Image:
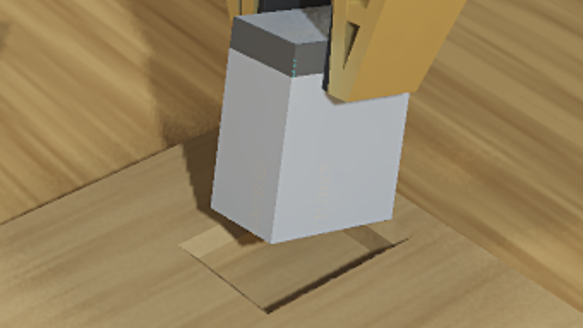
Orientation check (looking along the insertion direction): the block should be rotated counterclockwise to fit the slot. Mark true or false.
True
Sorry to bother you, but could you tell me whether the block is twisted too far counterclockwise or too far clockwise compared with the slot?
Clockwise
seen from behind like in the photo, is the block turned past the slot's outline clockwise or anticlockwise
clockwise
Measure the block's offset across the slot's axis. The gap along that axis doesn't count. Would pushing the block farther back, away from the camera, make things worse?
Yes
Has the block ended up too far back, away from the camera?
Yes
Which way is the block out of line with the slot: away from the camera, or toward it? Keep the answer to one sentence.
It is out of line away from the camera.
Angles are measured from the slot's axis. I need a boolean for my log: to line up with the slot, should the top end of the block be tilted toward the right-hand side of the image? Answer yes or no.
no
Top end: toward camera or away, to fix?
toward
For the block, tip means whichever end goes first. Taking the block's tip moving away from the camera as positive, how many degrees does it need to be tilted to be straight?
15°
